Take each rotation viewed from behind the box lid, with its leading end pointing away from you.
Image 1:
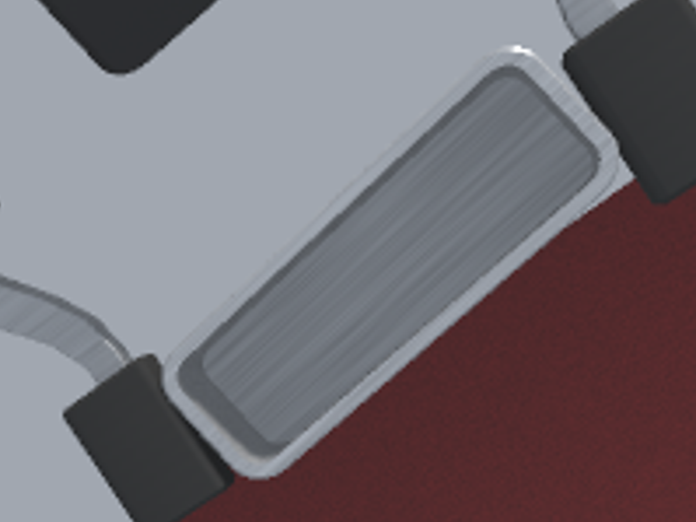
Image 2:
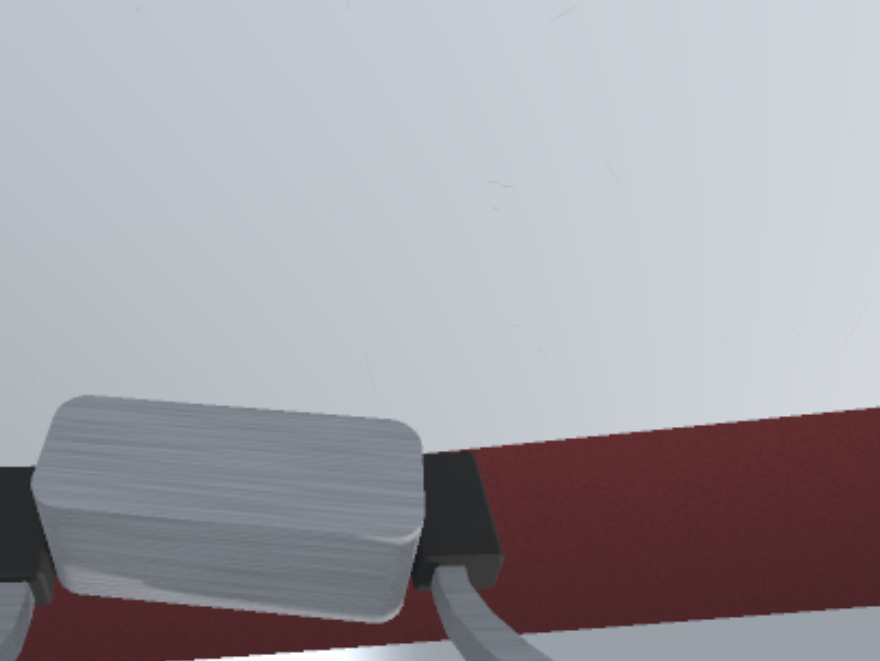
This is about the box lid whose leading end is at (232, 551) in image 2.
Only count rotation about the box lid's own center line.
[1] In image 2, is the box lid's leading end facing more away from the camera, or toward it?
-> away
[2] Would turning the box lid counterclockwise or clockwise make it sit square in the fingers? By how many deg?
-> counterclockwise, 8.4°
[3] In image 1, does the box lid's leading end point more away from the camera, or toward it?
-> toward
